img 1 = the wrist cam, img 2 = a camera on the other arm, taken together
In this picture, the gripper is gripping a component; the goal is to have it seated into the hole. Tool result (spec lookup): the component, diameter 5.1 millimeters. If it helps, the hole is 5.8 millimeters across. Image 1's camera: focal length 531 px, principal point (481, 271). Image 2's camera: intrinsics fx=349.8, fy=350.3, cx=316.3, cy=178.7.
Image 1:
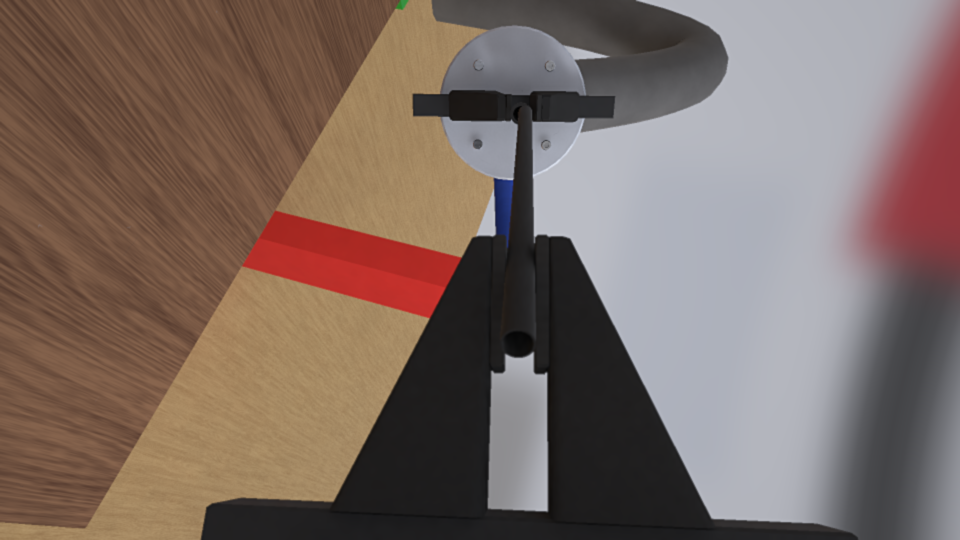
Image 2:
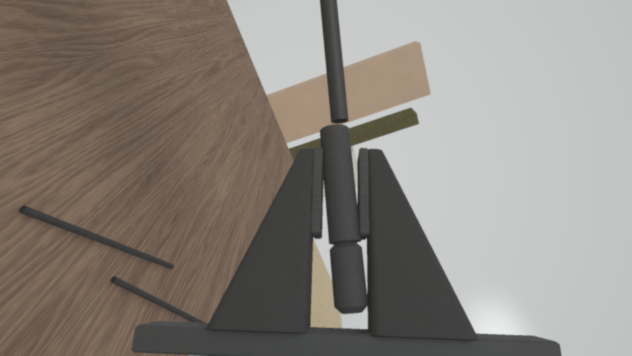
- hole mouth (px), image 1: (520, 113)
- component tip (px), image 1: (525, 112)
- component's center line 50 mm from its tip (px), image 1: (524, 149)
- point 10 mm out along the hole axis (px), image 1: (520, 114)
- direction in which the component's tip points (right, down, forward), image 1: [0.08, -0.48, 0.87]
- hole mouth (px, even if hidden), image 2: (334, 130)
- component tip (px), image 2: (339, 121)
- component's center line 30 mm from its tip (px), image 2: (330, 21)
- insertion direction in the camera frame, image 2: [0.07, 0.95, -0.29]
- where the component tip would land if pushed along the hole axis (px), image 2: (340, 131)
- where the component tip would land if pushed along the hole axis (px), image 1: (525, 112)

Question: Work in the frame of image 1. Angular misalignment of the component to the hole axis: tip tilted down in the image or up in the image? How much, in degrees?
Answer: up, 11°

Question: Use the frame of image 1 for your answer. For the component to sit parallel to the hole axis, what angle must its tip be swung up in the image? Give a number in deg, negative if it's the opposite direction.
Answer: -11

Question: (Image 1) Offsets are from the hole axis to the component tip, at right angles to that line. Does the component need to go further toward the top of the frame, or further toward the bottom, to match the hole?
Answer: Further toward the bottom

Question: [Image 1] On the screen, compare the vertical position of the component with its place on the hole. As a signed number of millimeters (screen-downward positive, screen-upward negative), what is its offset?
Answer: -1 mm

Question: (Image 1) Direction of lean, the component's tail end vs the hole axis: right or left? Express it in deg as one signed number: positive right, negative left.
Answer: 0

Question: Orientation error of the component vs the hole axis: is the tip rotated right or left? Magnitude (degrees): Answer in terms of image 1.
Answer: 0°

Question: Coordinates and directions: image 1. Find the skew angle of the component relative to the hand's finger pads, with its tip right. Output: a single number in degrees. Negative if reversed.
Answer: +1
